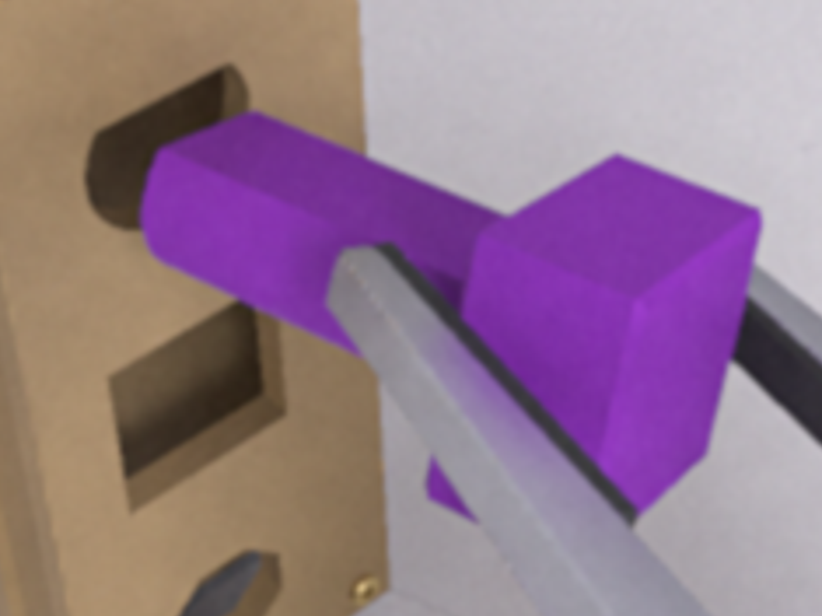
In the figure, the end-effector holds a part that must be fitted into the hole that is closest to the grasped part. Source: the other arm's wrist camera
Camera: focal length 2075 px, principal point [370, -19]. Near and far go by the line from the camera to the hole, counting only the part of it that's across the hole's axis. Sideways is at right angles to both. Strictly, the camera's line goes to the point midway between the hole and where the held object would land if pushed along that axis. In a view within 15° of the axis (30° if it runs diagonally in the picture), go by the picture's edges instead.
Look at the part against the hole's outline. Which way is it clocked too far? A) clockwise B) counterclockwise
A
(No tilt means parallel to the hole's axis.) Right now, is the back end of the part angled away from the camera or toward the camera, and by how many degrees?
Away from the camera, 8 degrees
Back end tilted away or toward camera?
away
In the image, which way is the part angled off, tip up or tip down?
Tip down
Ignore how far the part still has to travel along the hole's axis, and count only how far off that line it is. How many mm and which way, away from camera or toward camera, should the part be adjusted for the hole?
0.9 mm toward the camera.
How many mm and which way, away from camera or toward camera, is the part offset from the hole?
0.9 mm away from the camera.
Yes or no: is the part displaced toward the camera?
No
